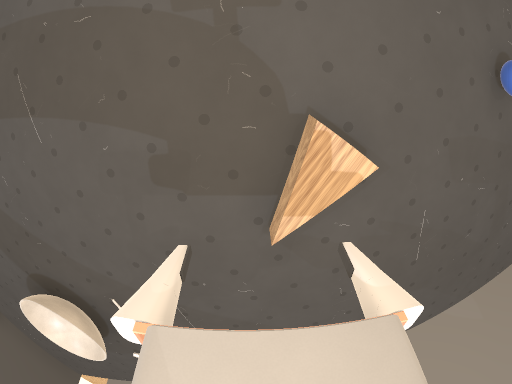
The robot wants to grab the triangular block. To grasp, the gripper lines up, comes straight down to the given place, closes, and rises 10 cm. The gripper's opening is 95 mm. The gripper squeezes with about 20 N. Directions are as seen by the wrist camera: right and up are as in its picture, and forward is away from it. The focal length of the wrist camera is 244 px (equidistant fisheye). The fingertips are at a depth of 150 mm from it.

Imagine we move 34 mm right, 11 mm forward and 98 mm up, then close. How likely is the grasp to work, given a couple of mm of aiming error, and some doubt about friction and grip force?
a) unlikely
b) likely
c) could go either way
a

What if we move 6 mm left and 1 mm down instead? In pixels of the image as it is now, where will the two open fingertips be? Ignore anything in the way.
[182, 249] and [330, 247]

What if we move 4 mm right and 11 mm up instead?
[197, 232] and [344, 230]
